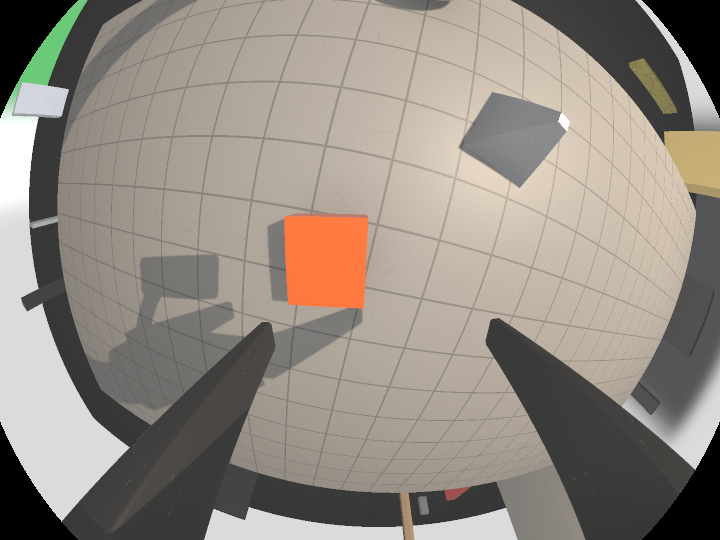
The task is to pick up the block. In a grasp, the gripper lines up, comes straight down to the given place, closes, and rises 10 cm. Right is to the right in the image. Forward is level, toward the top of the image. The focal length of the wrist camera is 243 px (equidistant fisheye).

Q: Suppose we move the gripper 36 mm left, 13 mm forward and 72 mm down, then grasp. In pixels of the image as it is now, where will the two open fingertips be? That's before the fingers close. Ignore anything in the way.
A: (257, 264) and (394, 263)

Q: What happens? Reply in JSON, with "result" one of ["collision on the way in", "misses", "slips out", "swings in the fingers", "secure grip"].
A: {"result": "secure grip"}
